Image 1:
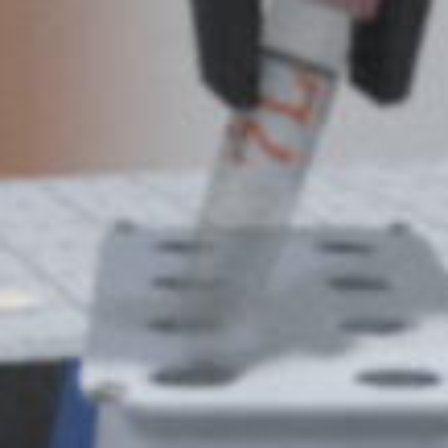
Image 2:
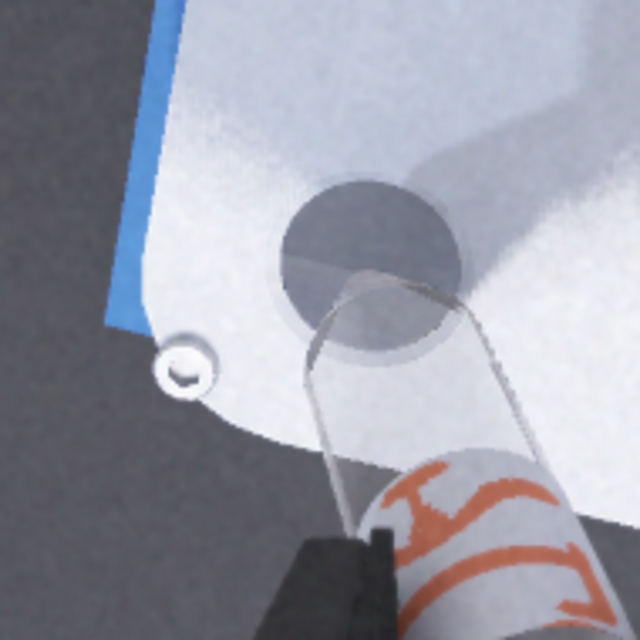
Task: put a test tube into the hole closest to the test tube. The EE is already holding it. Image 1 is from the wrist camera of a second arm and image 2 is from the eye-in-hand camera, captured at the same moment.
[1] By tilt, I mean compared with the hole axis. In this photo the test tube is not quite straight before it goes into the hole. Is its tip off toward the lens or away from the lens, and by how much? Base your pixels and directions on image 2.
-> Toward the lens, 2°

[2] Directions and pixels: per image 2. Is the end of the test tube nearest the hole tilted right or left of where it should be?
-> left

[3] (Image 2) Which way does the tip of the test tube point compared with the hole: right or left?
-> Left

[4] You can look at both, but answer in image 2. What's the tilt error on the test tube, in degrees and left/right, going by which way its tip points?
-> 18° left

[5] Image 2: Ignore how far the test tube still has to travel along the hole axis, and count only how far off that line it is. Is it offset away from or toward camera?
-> Away

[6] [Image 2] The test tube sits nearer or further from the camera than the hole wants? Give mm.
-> Further, 0.9 mm.
